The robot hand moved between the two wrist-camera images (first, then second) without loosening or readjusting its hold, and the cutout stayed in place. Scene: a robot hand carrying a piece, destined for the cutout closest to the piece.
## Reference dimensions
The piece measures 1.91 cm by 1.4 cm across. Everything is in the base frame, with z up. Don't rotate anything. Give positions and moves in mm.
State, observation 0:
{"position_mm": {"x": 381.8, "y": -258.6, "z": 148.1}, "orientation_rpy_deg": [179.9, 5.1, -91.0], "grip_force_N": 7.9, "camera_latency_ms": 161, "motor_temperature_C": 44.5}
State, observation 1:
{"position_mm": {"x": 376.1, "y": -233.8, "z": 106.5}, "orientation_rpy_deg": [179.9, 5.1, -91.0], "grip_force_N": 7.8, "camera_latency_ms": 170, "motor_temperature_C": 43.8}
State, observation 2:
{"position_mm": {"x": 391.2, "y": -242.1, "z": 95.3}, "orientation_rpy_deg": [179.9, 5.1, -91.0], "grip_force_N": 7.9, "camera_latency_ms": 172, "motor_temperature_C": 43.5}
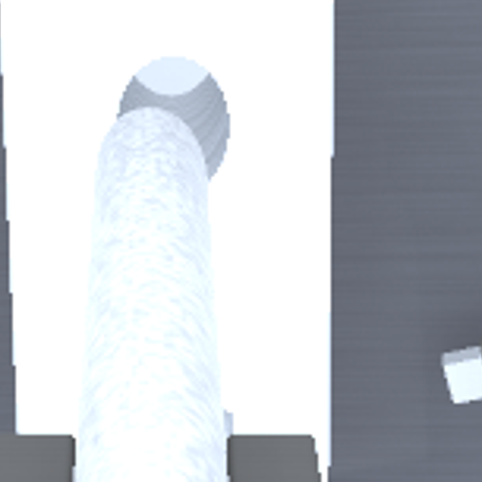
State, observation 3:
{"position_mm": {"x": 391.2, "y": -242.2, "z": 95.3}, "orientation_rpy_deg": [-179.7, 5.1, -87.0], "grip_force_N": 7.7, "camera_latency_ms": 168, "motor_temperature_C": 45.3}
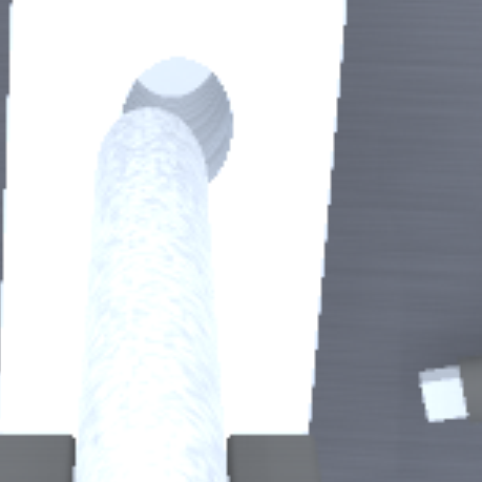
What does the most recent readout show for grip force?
7.7 N
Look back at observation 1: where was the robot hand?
{"x": 376.1, "y": -233.8, "z": 106.5}
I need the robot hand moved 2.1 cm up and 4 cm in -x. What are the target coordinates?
{"x": 351.2, "y": -242.2, "z": 116.3}
